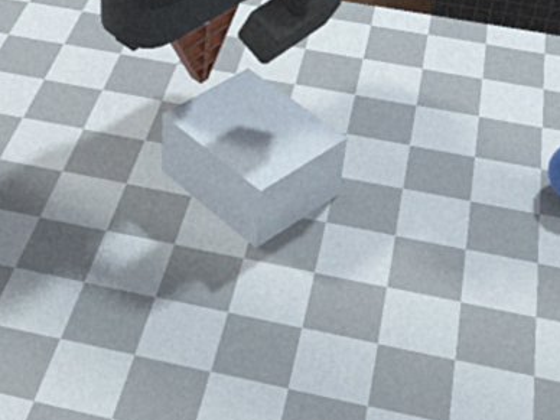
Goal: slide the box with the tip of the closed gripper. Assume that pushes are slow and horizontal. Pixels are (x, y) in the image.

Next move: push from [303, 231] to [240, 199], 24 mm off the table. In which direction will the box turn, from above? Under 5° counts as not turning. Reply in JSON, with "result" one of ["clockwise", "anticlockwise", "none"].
{"result": "clockwise"}
